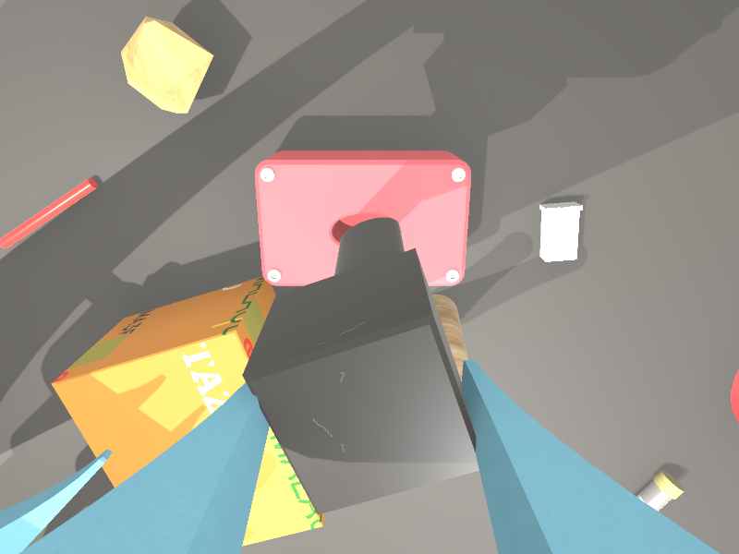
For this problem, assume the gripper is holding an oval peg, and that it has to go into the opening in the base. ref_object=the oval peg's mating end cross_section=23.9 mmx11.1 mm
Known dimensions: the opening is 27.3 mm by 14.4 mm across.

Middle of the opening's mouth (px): (365, 232)
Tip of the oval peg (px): (369, 233)
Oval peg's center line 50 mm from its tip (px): (369, 285)
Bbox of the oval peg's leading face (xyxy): [340, 217, 399, 250]
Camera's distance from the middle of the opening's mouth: 20.0 cm

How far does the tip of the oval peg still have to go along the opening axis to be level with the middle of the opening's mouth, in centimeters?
Unclear from nearly end-on: about 0 to 2 cm. A look from the side would help.
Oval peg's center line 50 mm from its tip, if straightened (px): (369, 278)
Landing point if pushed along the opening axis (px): (369, 228)

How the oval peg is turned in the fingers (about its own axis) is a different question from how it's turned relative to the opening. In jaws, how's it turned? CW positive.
-20.0°

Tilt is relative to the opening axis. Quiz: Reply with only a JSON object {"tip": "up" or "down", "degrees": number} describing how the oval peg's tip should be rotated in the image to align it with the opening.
{"tip": "down", "degrees": 2.5}

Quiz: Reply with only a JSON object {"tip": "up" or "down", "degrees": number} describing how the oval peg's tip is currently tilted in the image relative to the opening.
{"tip": "up", "degrees": 2.5}

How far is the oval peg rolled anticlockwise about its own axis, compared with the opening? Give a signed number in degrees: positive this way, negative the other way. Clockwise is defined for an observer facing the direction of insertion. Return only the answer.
20.0

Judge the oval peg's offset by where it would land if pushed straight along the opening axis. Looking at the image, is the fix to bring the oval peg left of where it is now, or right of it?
The fix is to bring it left.

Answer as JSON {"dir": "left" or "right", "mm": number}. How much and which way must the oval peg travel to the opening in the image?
{"dir": "left", "mm": 2}

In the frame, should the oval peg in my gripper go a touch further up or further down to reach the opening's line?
down

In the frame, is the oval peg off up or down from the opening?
up
